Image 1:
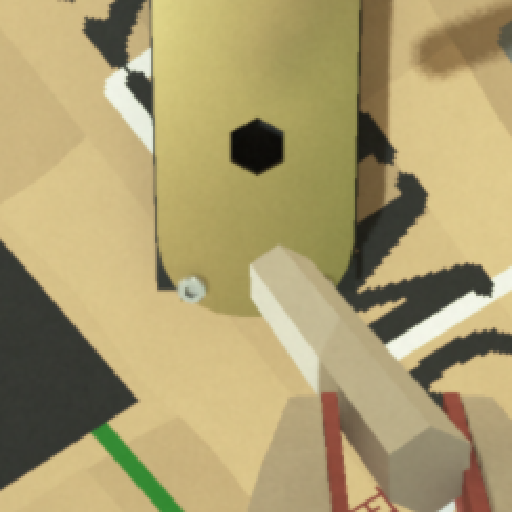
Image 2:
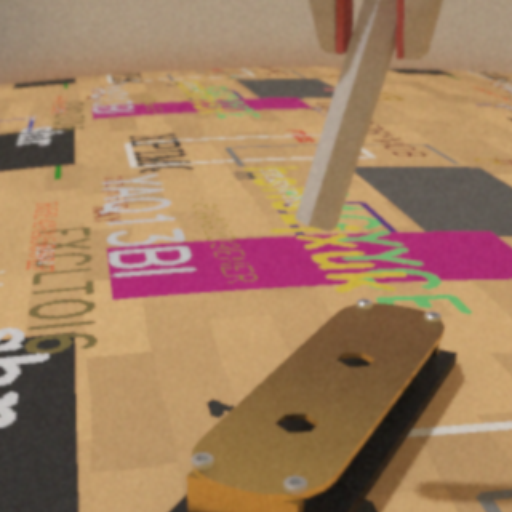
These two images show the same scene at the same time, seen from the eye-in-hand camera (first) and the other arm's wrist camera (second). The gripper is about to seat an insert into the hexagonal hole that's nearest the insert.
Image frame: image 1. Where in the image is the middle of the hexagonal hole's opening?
(257, 146)
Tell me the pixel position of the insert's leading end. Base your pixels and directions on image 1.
(279, 277)
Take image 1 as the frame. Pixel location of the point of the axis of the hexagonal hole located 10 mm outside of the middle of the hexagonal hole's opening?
(257, 170)
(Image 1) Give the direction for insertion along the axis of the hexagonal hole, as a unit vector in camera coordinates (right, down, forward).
[0.00, -0.31, 0.95]
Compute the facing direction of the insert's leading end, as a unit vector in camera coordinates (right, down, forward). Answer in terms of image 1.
[-0.24, -0.19, 0.95]
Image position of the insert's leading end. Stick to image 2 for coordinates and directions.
(315, 223)
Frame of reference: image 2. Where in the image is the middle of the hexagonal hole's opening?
(297, 423)
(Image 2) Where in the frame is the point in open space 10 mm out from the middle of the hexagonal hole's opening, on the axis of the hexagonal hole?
(298, 383)
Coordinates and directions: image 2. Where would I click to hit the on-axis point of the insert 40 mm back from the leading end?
(374, 39)
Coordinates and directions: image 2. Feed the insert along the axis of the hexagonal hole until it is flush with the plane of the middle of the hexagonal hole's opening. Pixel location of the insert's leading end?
(310, 424)
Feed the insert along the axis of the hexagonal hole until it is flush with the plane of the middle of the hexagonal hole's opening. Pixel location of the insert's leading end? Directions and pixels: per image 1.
(274, 143)
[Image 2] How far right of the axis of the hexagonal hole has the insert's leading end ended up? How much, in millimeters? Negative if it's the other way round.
2.8
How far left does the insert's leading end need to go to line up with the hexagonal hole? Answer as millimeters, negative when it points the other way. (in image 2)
2.8
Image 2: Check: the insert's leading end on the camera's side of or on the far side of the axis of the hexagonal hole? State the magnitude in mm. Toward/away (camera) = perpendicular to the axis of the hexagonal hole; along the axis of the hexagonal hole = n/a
camera's side, 0.6 mm
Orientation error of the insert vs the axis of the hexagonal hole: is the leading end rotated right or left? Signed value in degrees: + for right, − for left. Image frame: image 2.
-16
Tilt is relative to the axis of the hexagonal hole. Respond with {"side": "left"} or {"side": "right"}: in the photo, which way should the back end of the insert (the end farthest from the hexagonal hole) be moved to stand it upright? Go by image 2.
{"side": "left"}
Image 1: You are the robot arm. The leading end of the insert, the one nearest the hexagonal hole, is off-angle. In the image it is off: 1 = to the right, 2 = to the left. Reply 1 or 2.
2
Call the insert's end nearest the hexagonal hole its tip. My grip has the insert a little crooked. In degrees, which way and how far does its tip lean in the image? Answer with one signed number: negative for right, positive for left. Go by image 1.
14°
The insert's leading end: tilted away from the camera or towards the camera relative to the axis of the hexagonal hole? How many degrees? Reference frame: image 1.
away, 7 deg
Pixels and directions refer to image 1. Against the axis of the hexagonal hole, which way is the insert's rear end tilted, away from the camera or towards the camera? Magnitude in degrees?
towards, 7 deg
